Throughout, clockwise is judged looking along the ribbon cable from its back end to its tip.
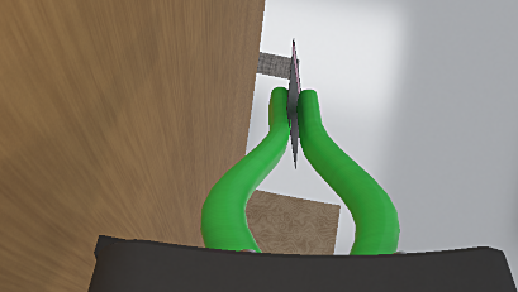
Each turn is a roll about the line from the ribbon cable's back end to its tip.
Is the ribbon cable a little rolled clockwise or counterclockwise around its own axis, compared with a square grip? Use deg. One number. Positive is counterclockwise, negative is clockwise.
+17
